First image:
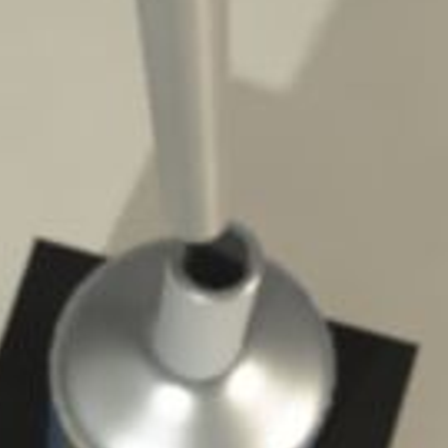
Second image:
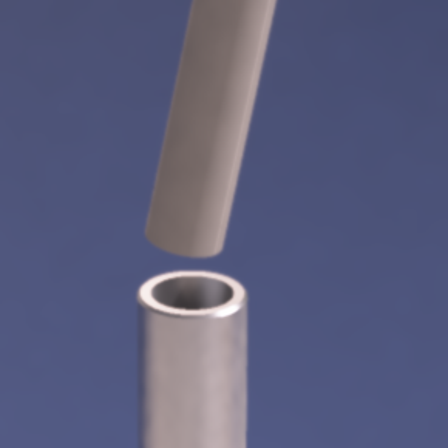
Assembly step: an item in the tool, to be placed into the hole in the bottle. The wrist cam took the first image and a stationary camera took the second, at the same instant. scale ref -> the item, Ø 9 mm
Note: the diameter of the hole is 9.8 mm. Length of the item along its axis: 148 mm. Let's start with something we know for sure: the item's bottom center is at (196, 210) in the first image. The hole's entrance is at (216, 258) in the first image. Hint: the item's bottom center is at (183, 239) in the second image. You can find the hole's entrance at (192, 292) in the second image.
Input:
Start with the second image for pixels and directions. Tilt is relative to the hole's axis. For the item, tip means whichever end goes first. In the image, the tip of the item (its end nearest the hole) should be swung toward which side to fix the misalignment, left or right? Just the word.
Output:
right
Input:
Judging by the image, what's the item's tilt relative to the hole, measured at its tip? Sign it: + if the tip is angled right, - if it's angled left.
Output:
-11°
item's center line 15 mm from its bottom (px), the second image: (208, 120)
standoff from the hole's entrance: 9 mm
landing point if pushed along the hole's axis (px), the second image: (183, 309)
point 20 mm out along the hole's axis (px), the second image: (193, 133)
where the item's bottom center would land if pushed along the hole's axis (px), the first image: (191, 236)
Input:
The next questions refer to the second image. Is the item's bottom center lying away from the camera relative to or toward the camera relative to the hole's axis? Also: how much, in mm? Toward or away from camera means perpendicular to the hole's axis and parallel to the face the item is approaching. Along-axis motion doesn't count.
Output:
toward, 5 mm
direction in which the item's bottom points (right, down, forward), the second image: [-0.21, 0.88, 0.42]
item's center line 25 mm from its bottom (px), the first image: (193, 154)
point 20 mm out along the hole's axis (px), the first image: (230, 196)
